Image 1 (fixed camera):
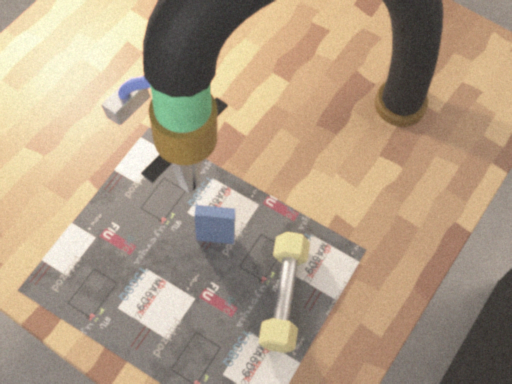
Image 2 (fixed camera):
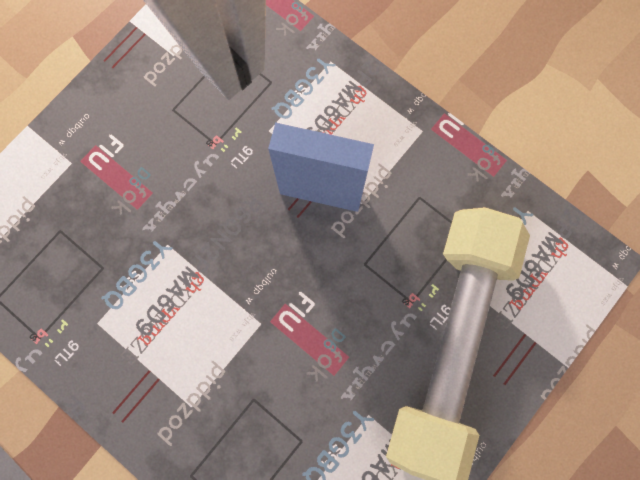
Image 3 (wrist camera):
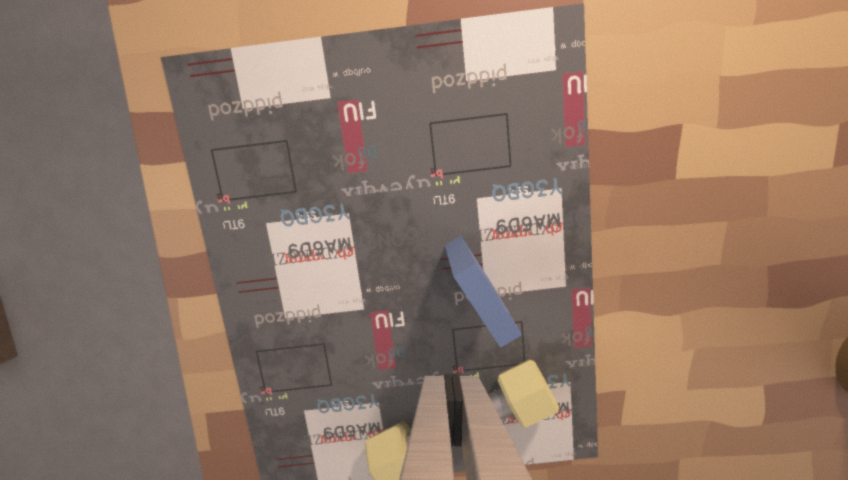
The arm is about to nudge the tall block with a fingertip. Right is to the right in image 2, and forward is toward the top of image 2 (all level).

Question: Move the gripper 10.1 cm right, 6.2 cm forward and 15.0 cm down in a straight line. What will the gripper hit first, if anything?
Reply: Nothing
